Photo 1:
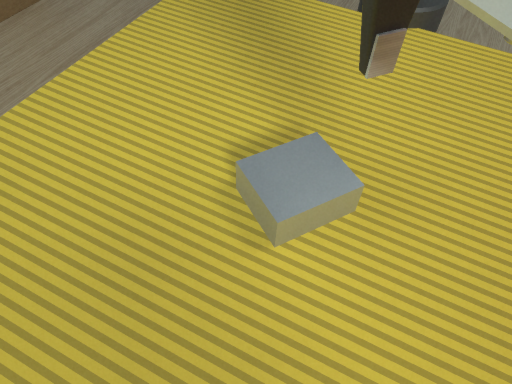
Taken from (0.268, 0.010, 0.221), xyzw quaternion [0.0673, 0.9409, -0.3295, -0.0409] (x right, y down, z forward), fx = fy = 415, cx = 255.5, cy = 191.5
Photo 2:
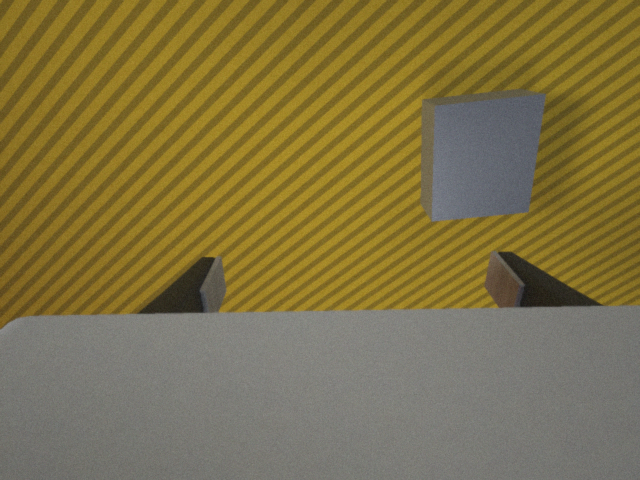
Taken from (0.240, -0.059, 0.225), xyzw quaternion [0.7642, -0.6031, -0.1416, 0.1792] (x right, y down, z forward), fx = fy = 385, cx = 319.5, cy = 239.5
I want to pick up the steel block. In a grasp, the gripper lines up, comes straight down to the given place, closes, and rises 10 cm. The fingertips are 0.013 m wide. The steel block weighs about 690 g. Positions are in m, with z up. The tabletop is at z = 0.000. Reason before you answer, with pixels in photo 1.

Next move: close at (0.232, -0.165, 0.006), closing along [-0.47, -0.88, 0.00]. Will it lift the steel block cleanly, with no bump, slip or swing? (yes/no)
Open fingertips: (235, 235) and (276, 144)
Their height above the table: 0.006 m
Way in: clear.
The fingers overlap it by 0.021 m from their tips.
They meet a corner or a slope.
That's too steep for friction to hold.
Answer: no
